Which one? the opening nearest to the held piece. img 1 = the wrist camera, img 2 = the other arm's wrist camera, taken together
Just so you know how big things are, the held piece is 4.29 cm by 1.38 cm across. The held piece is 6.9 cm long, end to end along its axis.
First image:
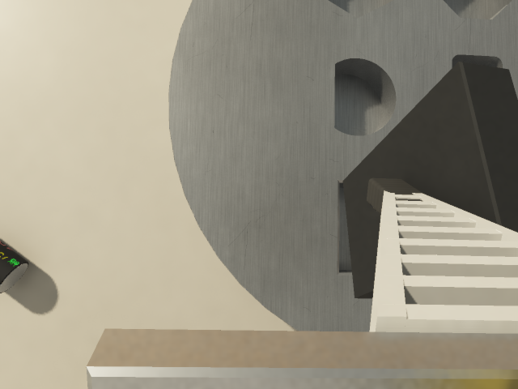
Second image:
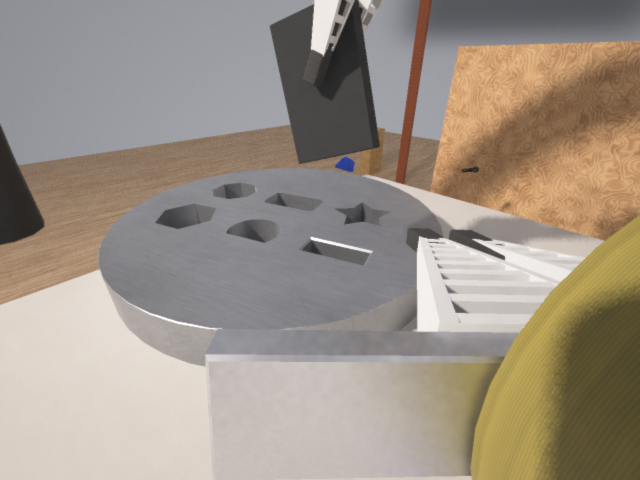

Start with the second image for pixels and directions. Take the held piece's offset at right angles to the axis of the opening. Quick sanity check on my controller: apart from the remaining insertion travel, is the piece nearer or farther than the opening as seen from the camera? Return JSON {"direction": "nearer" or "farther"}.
{"direction": "nearer"}
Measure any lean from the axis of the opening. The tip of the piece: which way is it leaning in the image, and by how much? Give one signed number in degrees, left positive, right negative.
-13°
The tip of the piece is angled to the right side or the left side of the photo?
It is angled to the right side.
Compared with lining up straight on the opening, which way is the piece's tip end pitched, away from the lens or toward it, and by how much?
Toward the lens, 15°
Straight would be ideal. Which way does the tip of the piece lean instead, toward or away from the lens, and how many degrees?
Toward the lens, 15°
